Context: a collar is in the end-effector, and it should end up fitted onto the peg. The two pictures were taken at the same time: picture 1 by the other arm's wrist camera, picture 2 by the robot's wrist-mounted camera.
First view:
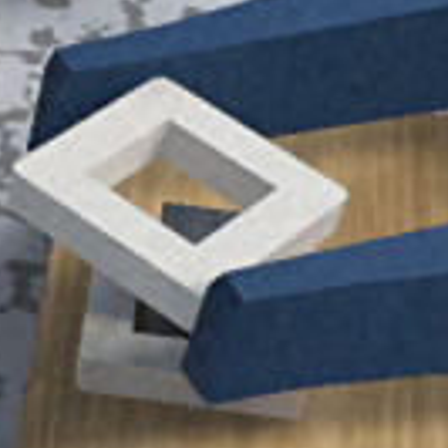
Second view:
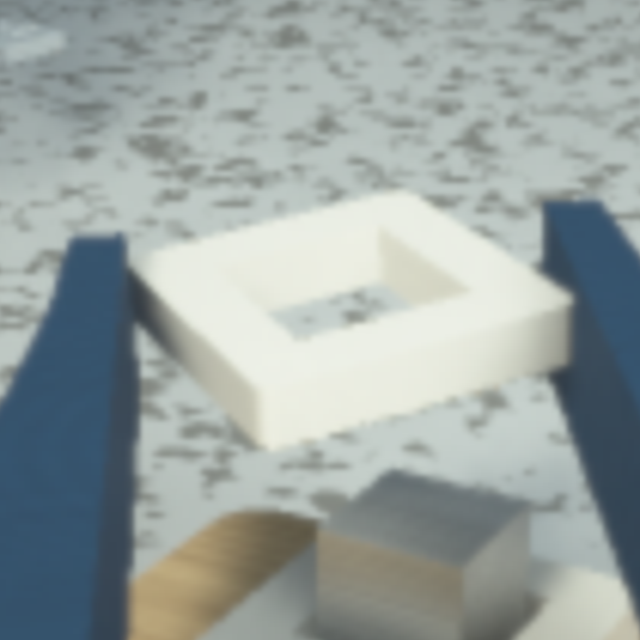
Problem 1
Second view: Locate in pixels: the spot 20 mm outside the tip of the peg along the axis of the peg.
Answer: (428,299)
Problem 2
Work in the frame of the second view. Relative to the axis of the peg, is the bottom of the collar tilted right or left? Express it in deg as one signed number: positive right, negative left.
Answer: +2
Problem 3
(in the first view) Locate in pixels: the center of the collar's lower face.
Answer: (170,218)
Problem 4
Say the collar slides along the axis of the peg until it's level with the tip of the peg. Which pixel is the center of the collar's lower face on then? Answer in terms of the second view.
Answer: (342,459)
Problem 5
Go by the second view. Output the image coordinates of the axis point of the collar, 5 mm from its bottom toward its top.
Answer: (340,288)
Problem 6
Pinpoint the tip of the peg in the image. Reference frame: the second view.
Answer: (424,515)
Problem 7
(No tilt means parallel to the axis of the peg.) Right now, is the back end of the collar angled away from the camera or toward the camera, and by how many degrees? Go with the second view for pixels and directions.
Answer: Toward the camera, 5 degrees
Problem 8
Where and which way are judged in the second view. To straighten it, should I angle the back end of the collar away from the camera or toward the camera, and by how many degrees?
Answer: Away from the camera, 5 degrees
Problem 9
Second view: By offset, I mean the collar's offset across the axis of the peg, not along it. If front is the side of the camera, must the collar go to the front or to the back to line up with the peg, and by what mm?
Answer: To the front, 11 mm.
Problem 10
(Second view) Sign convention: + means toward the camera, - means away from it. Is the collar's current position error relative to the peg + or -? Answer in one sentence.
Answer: The error is -.
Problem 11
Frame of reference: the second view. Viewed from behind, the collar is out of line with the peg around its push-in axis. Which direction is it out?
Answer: Clockwise
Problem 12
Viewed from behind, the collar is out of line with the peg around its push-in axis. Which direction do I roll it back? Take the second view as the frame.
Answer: Counterclockwise
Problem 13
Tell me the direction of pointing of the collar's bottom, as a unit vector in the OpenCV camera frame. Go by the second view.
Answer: [0.08, 0.90, 0.42]
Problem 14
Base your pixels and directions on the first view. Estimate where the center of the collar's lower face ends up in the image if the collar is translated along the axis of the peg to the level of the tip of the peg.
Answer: (158,291)
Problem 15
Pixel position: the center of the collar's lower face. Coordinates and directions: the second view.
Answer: (342,338)
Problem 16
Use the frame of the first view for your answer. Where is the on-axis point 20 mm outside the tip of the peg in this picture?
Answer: (235,116)
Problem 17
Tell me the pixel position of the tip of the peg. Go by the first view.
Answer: (211,241)
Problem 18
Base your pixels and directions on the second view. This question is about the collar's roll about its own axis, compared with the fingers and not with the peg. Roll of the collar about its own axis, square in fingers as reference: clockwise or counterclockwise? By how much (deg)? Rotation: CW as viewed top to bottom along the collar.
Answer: Counterclockwise, 24°
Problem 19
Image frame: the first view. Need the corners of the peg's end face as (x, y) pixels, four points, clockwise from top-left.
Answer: (162,201), (266,214), (262,282), (154,268)
